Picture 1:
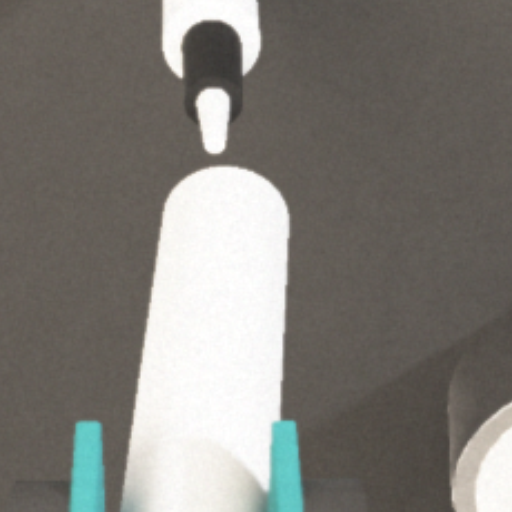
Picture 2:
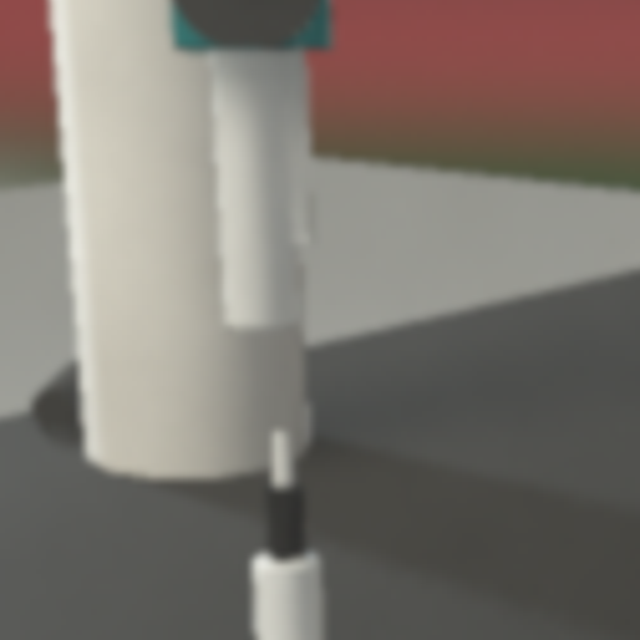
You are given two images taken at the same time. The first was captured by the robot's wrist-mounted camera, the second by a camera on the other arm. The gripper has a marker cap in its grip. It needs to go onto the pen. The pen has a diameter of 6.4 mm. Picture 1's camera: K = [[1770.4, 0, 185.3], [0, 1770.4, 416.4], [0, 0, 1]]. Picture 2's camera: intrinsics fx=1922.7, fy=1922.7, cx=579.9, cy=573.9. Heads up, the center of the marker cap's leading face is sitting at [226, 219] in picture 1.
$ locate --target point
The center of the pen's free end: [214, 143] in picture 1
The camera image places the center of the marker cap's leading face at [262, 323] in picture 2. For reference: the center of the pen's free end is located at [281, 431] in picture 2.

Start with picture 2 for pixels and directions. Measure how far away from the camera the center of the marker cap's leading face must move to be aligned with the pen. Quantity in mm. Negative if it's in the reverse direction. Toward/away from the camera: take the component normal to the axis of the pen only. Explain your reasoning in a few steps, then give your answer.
Picture 2: leading end at [262, 323], pen at [281, 431]
Picture 1: leading end at [226, 219], pen at [214, 143]
Let g be the gap along the axis, d the offset away from picture 2's camera, and s the offset to the right in picture 2
s ≈ -2.0 mm
In picture 2 it looks 16.1 mm out along the axis: 0.99 g + 0.16 d = 16.1
In picture 1 it looks 0.8 mm across the axis (right is positive): 1.0 d + 0.05 s = 0.8
Solving: g = 16.1 mm, d = 0.9 mm
Answer: -0.9
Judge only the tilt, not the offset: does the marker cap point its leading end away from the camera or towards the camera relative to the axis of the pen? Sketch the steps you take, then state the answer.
If it were straight, the marker cap would be seen about 84° from end-on
It's seen about 80° from end-on
Its rear end leans 84 - 80 = 4° towards the camera, so its leading end points away from the camera
Answer: Away
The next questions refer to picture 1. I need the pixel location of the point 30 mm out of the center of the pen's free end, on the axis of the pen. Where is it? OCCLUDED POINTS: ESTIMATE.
[221, 334]
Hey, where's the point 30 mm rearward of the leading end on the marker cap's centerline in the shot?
[204, 444]
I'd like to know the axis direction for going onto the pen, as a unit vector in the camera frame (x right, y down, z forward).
[0.00, -0.63, 0.77]
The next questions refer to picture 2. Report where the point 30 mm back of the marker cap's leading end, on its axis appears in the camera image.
[252, 115]
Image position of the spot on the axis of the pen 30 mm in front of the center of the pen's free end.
[272, 228]
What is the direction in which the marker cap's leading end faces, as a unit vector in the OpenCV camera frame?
[0.00, 0.95, 0.31]
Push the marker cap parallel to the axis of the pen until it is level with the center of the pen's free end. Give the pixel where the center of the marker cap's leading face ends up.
[267, 431]
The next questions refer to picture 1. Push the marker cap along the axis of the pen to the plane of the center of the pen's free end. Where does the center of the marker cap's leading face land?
[222, 124]
